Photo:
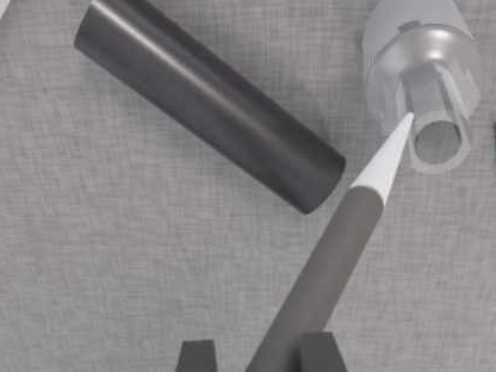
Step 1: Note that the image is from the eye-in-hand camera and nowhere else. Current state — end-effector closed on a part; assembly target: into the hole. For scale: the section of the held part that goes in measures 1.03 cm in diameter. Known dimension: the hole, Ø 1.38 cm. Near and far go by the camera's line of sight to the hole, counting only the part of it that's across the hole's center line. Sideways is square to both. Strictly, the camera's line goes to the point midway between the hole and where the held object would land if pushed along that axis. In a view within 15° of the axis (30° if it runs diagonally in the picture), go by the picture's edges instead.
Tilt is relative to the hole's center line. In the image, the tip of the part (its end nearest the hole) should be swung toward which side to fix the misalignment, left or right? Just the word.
left

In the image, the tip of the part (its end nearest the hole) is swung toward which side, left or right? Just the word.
right
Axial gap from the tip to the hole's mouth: 1.5 mm
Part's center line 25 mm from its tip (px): [383, 165]
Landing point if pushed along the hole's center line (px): [409, 113]

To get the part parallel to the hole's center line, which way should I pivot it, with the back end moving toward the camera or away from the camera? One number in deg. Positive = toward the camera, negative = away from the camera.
4
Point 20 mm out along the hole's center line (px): [445, 173]
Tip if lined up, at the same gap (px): [438, 145]

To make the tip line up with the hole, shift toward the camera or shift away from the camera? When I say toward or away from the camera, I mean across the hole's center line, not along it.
Away
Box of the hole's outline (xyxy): [413, 120, 461, 164]

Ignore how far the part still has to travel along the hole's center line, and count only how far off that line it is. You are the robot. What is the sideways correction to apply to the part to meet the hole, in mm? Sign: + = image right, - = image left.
+5.7 mm
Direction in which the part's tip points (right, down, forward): [0.44, -0.74, 0.52]
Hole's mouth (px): [437, 143]
